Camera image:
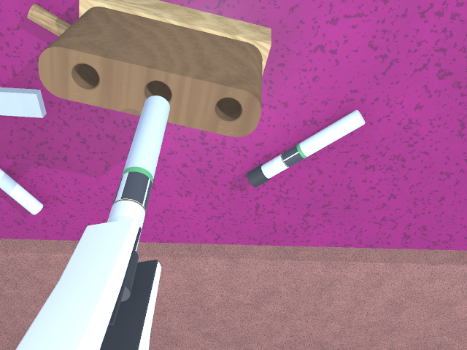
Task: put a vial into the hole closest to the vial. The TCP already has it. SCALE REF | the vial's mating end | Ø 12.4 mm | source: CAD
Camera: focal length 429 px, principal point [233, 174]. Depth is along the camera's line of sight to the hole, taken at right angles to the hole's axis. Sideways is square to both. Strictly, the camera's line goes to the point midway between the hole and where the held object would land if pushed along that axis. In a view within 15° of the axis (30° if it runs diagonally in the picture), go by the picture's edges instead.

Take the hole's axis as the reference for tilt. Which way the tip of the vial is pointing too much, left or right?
It points too much to the left.

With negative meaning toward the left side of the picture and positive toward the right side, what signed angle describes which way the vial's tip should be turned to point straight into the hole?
+4°

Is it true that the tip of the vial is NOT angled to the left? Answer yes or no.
no

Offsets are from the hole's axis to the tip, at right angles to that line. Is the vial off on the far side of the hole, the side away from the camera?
No

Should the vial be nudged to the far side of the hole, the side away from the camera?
Yes

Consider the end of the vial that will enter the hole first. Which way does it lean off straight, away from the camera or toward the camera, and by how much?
Toward the camera, 5°

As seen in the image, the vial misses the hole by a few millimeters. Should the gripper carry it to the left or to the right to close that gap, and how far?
To the left, 2.1 mm

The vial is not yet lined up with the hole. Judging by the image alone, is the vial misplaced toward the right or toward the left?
Toward the right
